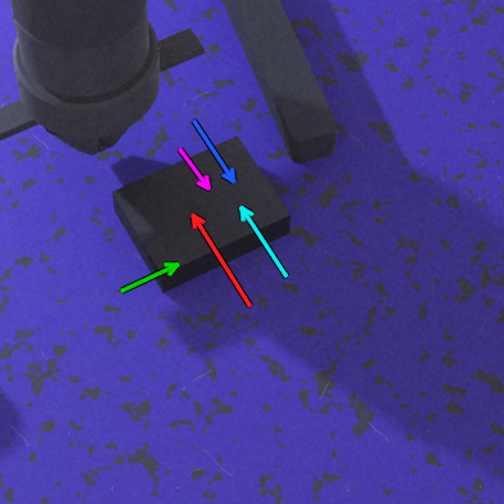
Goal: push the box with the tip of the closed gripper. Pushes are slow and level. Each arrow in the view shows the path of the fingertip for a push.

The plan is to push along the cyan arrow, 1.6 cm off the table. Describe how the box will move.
It slides, and turns counterclockwise by about 15° (seen from above).
